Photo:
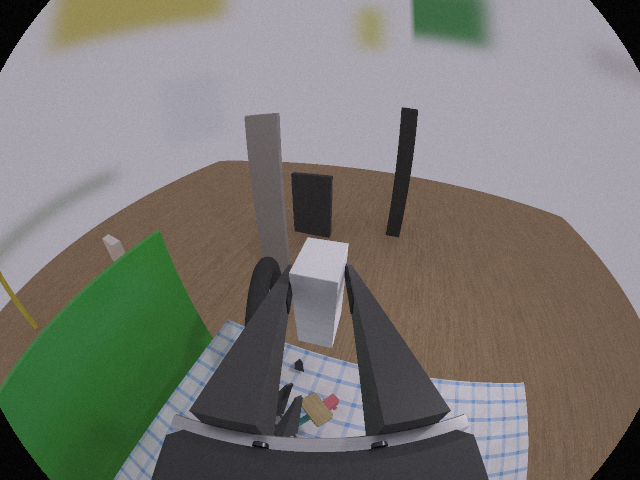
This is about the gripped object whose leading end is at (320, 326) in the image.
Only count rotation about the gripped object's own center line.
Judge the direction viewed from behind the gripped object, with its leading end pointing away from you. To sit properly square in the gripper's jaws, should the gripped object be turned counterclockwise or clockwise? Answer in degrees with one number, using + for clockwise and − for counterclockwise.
-14.6
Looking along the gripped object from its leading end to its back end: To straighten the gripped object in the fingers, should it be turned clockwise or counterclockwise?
Clockwise
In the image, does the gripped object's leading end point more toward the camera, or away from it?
Away
